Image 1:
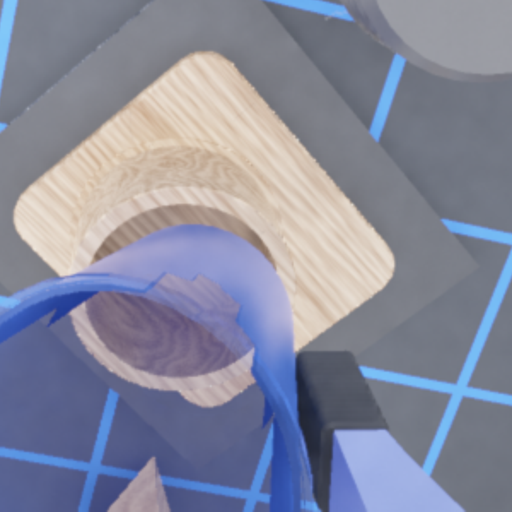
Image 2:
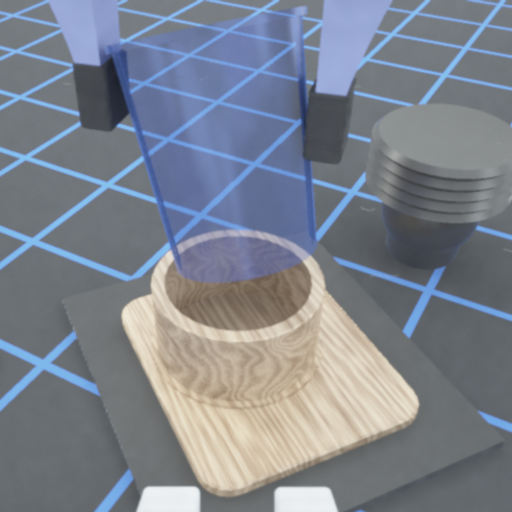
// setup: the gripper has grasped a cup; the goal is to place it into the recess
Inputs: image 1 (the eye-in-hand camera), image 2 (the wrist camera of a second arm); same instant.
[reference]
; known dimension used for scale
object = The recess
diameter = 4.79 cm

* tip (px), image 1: (196, 320)
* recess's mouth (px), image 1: (182, 293)
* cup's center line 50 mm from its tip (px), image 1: (136, 424)
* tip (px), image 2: (246, 254)
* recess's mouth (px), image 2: (238, 279)
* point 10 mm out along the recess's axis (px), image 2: (238, 255)
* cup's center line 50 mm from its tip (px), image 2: (216, 88)
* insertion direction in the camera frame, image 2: [0.00, 0.74, 0.67]
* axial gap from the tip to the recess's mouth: 10.8 mm
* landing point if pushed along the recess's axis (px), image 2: (245, 281)
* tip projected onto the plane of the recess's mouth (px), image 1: (192, 294)

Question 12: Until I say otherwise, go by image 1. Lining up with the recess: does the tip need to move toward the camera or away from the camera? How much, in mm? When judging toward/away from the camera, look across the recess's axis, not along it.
toward, 0.4 mm

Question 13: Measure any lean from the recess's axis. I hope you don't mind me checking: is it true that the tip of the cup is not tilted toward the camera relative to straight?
Yes

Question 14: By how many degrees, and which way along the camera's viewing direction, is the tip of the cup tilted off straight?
17° away from the camera

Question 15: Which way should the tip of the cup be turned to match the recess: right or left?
Left

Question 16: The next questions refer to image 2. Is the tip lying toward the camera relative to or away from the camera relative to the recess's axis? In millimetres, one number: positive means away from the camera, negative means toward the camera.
-0.8

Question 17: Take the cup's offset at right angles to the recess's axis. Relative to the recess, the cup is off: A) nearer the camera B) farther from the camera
A
